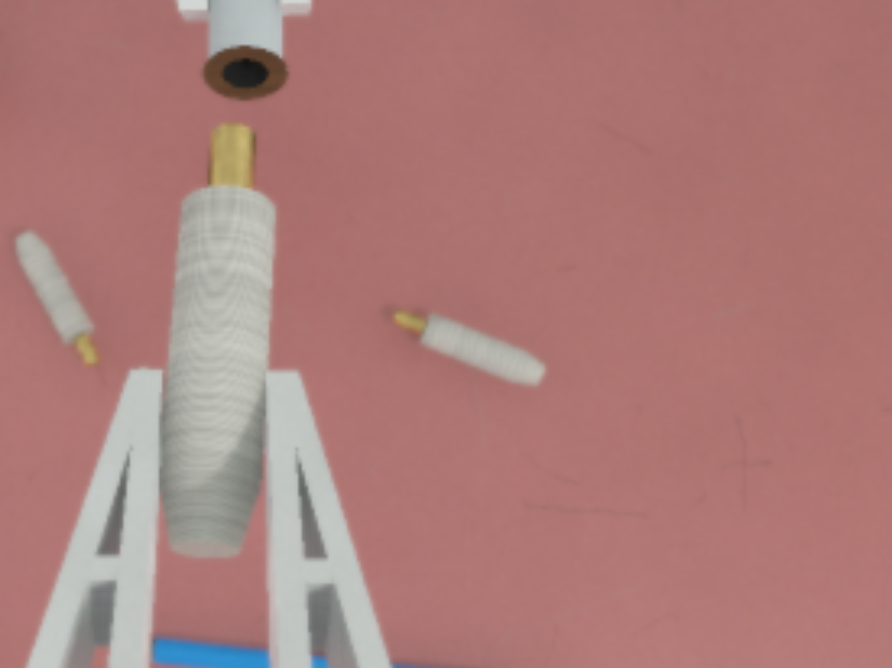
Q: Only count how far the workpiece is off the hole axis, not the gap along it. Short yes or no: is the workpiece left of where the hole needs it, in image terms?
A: Yes
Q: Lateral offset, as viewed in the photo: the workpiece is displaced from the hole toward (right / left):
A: Left
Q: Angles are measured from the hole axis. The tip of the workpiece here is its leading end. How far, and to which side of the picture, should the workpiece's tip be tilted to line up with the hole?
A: 3° to the left
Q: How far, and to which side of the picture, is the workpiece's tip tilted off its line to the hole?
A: 3° to the right
